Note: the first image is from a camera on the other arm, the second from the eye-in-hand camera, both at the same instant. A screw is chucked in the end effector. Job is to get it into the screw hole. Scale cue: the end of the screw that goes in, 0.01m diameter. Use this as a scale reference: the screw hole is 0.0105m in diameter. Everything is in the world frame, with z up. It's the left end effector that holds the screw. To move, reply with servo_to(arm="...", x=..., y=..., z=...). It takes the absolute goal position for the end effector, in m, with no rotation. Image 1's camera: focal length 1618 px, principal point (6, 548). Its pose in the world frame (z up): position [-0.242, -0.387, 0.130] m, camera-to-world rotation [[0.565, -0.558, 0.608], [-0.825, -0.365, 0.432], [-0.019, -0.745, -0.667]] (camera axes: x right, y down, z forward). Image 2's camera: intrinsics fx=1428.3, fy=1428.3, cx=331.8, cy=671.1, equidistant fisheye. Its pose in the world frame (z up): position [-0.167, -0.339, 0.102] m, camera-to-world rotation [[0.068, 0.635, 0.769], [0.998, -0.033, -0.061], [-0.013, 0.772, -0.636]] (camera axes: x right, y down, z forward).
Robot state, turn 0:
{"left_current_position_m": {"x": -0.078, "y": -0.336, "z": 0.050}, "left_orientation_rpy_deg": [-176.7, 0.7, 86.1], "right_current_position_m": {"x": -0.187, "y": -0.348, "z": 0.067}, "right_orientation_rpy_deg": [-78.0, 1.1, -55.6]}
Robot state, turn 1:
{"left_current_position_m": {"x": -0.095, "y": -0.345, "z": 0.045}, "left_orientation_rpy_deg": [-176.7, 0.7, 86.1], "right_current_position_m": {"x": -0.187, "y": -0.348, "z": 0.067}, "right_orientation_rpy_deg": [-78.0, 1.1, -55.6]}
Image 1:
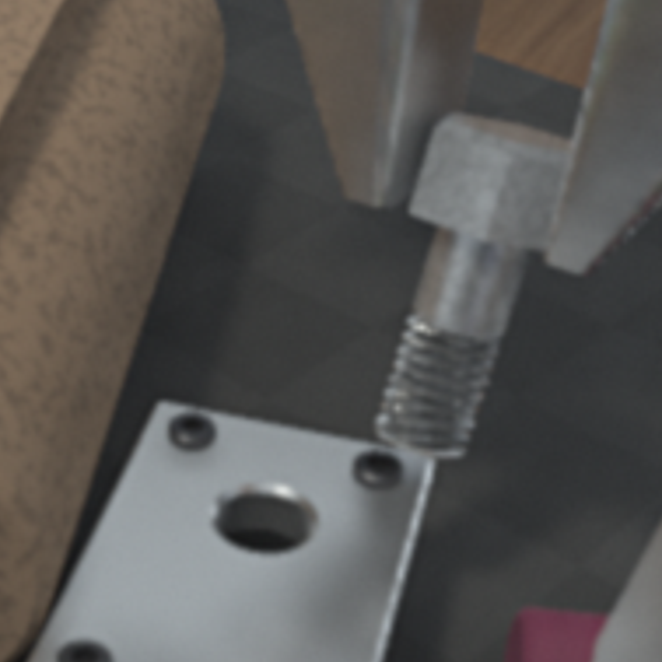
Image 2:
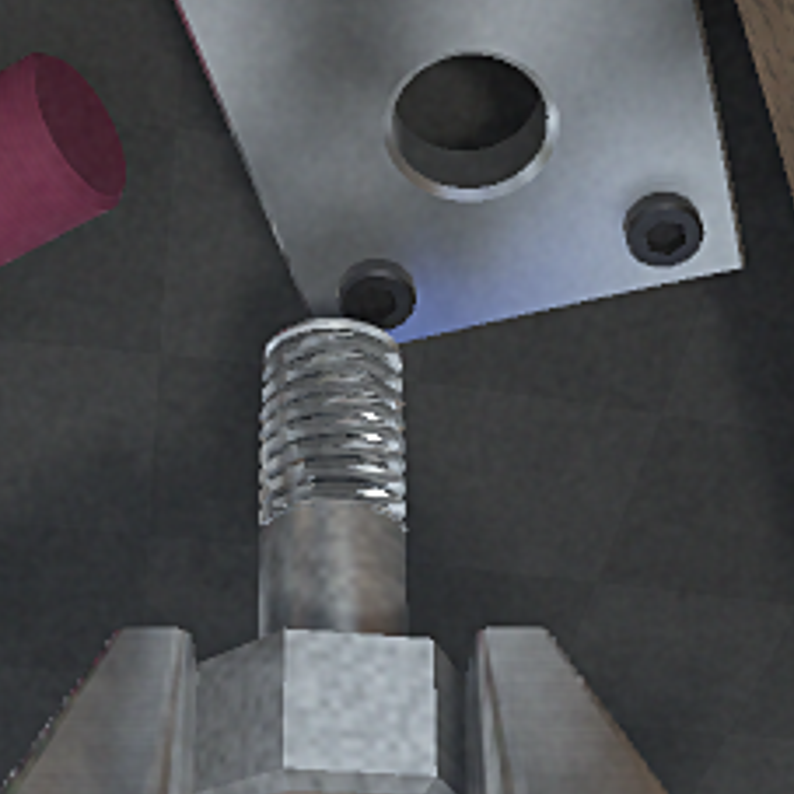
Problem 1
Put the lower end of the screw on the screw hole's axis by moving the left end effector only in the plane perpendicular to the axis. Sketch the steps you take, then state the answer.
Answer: Now at {"x": -0.095, "y": -0.345, "z": 0.045}
Move by {"x": -0.015, "y": 0.010, "z": 0.000}
x: -0.095 - 0.015 = -0.110
y: -0.345 + 0.010 = -0.335
z: 0.045 + 0.000 = 0.045
So: servo_to(arm="left", x=-0.110, y=-0.335, z=0.045)
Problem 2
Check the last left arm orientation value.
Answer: [-176.7, 0.7, 86.1]
